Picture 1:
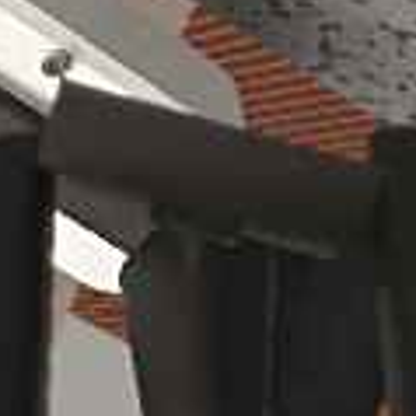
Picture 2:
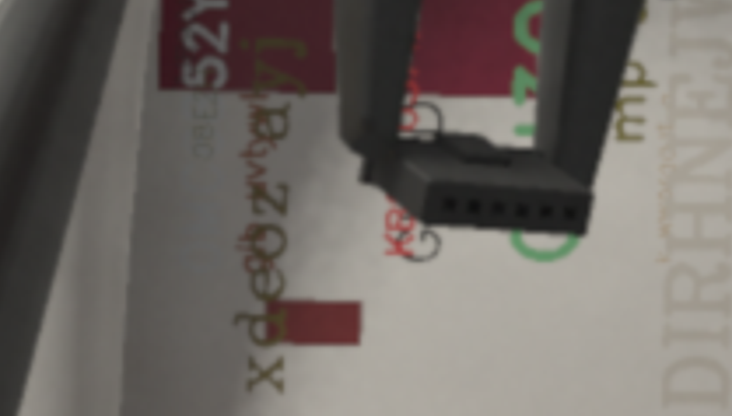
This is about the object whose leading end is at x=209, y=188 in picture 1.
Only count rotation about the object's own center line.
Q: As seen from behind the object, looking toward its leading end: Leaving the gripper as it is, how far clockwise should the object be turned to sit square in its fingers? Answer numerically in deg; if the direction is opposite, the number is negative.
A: -17
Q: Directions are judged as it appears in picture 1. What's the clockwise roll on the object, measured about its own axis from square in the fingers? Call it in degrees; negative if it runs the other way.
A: 17
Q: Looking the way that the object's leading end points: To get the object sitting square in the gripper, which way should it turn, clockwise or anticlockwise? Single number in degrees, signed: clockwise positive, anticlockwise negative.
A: -17
